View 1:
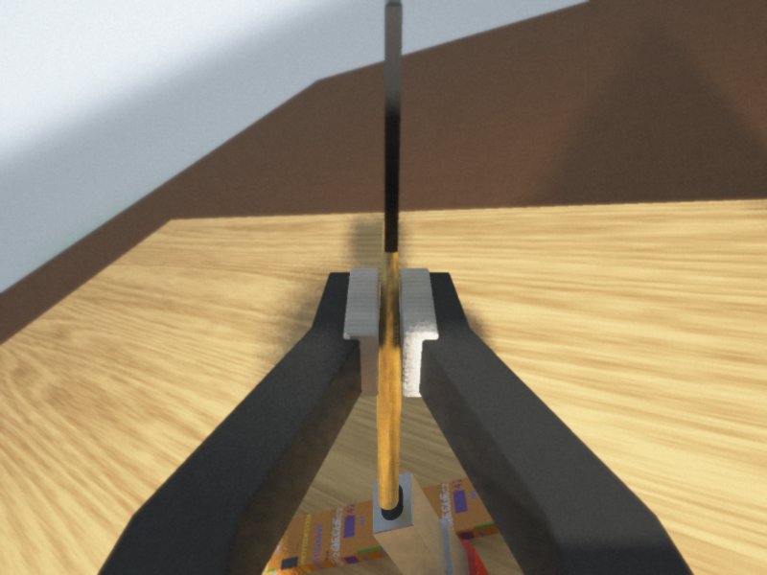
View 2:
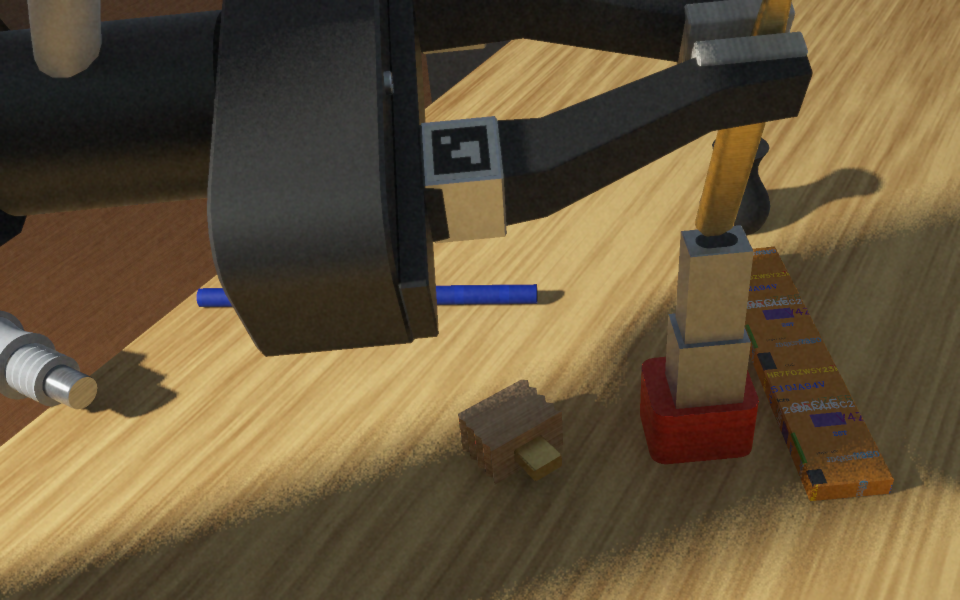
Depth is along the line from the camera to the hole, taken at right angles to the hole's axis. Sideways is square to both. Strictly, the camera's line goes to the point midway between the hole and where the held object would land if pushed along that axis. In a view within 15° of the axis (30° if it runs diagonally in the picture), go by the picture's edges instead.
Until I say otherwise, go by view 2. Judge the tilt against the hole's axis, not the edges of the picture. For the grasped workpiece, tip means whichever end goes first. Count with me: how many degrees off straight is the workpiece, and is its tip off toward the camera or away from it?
21 degrees, away from the camera.
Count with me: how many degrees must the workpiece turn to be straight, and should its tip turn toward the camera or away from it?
21 degrees, toward the camera.
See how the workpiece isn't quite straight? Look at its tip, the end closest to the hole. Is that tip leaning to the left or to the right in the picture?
Left
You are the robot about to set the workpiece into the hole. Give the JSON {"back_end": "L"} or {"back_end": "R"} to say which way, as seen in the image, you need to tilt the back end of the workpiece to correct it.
{"back_end": "L"}
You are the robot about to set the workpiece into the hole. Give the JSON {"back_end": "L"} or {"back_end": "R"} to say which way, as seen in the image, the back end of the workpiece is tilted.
{"back_end": "R"}
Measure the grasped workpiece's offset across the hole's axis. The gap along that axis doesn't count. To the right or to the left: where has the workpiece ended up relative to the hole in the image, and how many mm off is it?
To the left, 1.5 mm
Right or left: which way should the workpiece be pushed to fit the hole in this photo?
It should be pushed to the right.
